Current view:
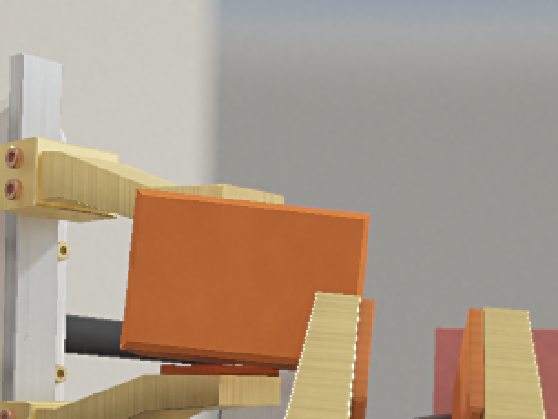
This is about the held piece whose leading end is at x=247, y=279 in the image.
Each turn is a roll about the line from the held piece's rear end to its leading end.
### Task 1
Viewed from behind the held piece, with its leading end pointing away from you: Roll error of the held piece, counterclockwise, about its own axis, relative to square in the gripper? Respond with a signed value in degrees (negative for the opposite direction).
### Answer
4
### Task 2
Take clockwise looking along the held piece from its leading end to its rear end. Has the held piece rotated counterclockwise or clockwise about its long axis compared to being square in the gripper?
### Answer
Clockwise
